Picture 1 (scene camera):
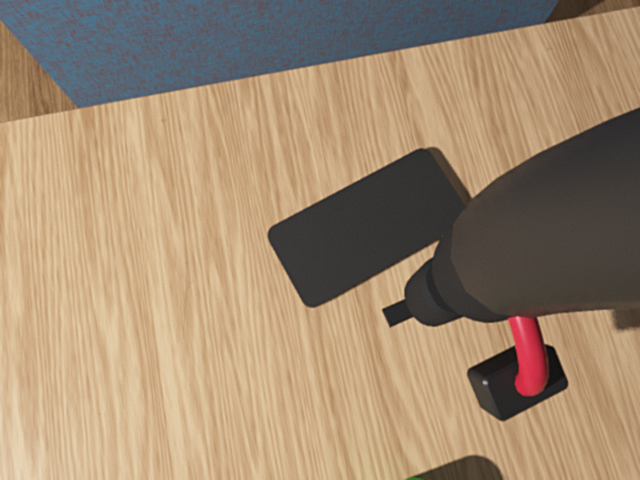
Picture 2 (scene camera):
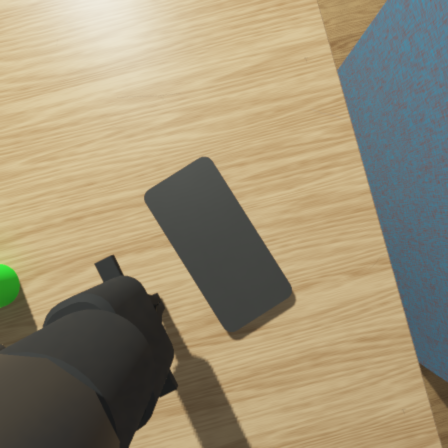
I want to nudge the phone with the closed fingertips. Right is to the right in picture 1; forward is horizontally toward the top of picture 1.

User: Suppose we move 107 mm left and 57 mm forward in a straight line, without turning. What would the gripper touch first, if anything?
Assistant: The phone
